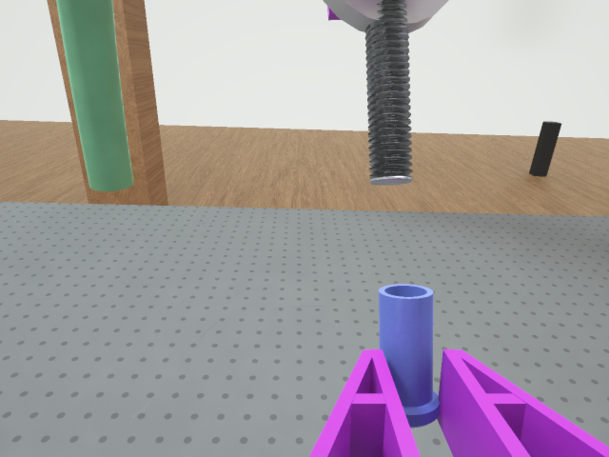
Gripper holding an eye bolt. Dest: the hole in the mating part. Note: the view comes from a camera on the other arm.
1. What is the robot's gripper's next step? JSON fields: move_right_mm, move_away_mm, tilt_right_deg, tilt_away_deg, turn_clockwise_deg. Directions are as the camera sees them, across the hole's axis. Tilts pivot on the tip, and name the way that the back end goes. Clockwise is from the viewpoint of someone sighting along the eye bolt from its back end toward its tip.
{"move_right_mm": 2.7, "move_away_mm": 13.9, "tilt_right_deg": 1, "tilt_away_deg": -8, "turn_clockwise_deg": 0}
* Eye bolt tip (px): (391, 182)
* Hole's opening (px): (405, 290)
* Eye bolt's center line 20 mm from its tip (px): (387, 73)
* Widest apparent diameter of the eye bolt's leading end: 43 px
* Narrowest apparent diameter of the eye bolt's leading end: 6 px
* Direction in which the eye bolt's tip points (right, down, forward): [0.02, 1.00, -0.02]
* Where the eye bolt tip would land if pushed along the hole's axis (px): (391, 310)
